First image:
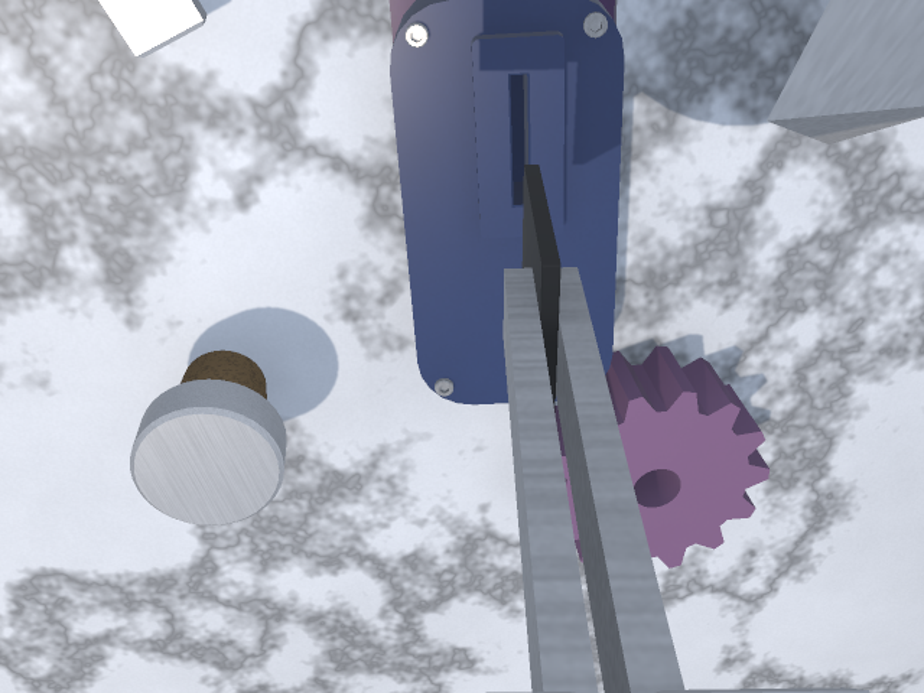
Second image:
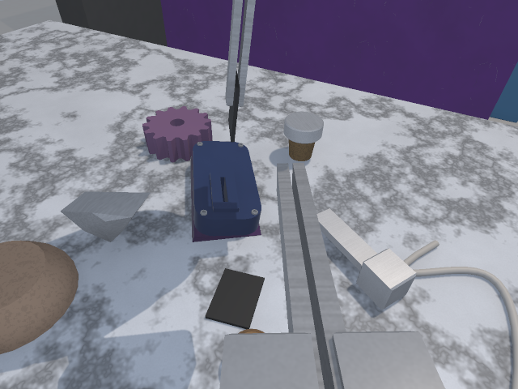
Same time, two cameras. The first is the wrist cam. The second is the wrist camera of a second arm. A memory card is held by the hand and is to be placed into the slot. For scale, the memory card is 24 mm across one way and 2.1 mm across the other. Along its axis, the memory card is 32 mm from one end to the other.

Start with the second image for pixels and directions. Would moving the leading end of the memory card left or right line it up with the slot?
Left

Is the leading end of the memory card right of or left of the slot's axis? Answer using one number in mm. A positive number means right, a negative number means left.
1.0

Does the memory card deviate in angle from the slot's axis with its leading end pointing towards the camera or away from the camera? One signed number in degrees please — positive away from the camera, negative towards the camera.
0

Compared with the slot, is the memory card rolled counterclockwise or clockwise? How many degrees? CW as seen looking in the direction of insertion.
2° clockwise

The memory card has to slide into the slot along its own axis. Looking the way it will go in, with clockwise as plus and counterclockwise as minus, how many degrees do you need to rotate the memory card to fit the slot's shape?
-2°

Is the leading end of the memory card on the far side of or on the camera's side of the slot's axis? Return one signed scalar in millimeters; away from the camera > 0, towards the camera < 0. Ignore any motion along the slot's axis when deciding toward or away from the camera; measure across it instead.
0.7

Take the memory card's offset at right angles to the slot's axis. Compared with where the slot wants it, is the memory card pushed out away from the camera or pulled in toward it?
Pushed out
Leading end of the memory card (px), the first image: [529, 243]
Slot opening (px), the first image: [520, 142]
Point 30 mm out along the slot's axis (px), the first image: [531, 204]
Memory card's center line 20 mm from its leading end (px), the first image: [540, 309]
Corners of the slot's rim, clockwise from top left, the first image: [510, 75], [527, 74], [529, 205], [513, 205]
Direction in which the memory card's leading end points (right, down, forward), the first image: [0.00, -0.52, 0.85]
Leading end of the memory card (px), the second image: [231, 131]
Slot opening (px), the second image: [224, 188]
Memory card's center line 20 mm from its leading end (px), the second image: [234, 99]
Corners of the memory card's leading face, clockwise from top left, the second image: [228, 120], [231, 120], [234, 142], [230, 142]
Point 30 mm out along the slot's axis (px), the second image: [227, 150]
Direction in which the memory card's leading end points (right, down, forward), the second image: [-0.13, 0.75, 0.65]
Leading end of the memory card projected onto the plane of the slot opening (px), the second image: [225, 187]
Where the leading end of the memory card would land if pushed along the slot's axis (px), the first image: [514, 146]
